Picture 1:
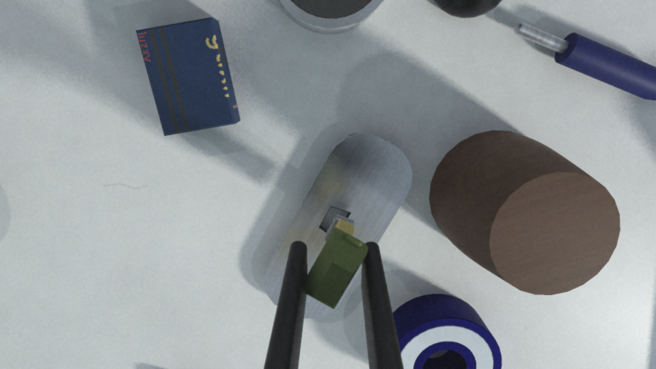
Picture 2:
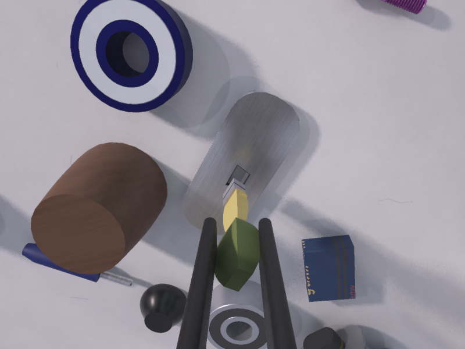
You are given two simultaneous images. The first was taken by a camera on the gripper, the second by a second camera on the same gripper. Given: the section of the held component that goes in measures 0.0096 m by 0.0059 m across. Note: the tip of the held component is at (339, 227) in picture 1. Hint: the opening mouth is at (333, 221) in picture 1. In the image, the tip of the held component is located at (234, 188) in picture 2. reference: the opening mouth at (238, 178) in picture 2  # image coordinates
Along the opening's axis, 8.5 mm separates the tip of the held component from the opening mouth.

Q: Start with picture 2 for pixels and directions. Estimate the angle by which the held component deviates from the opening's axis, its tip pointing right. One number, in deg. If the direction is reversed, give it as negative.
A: -5.4
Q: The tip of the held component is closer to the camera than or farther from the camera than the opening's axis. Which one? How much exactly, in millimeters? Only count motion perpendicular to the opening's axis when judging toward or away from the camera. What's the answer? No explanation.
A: 0.9 mm farther
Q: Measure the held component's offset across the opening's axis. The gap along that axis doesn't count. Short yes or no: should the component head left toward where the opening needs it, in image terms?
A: No
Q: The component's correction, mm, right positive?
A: 1.3 mm
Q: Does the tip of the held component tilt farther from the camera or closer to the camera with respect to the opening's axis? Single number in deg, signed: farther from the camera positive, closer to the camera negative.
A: -6.0
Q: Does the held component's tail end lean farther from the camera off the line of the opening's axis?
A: Yes
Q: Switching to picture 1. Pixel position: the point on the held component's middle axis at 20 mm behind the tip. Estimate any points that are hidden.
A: (337, 245)
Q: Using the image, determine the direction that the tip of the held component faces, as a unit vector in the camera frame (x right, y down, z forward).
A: [0.05, -0.14, 0.99]
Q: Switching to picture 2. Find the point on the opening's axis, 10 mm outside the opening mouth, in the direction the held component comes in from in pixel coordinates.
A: (237, 188)
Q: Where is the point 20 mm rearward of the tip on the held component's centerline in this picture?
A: (235, 217)
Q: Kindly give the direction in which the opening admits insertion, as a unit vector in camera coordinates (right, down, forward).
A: [0.07, -0.40, 0.91]
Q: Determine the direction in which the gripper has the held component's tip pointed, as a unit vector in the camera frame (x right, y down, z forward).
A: [-0.02, -0.51, 0.86]
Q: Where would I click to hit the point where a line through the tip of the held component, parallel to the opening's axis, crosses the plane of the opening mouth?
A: (235, 180)
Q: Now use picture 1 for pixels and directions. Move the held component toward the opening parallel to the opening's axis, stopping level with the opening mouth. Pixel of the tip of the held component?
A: (337, 219)
